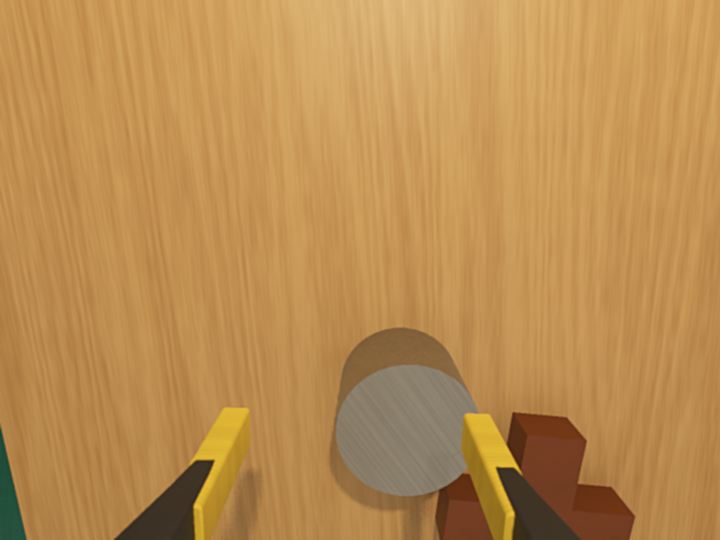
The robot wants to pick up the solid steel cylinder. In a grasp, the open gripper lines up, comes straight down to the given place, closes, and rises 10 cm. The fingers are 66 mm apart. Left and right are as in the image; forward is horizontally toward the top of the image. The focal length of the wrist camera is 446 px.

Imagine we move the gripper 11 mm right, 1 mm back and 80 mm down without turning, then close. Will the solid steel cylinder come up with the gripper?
No

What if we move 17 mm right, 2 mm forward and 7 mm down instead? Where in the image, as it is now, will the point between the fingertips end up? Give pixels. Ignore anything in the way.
[408, 413]

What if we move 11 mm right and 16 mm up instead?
[396, 459]

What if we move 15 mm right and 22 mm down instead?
[399, 396]

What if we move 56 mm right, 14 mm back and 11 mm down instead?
[520, 449]

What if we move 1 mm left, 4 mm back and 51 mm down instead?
[355, 371]
